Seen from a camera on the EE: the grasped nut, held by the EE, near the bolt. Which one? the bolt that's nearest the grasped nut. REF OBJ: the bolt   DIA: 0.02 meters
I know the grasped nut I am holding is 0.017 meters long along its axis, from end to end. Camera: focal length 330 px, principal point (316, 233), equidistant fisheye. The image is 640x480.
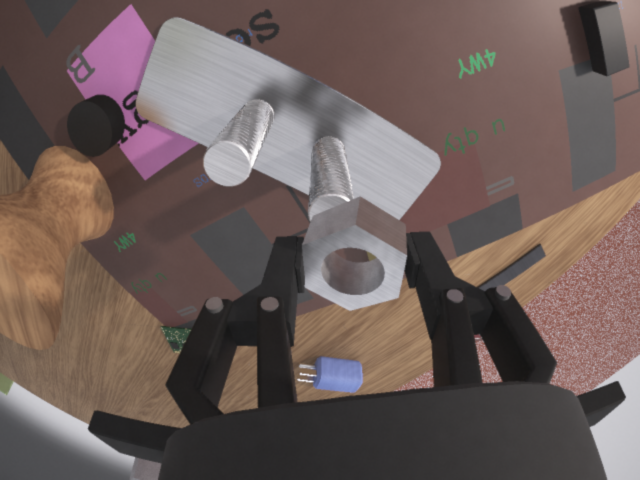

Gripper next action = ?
Swing the grasped nut's rear end 10° right, pivoting on its leading end. Move the grasped nut 9 mm left. Then slide it straight on.
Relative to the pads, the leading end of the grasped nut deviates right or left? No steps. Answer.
Right
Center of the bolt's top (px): (331, 215)
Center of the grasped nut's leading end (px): (357, 240)
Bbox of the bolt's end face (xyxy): [309, 195, 354, 233]
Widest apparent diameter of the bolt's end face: 45 px
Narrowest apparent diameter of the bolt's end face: 37 px
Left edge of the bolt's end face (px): (309, 217)
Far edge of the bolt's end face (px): (334, 233)
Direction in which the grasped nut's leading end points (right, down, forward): [0.19, -0.58, 0.79]
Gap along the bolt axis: 18 mm
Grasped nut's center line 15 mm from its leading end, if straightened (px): (361, 268)
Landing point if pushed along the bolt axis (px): (353, 213)
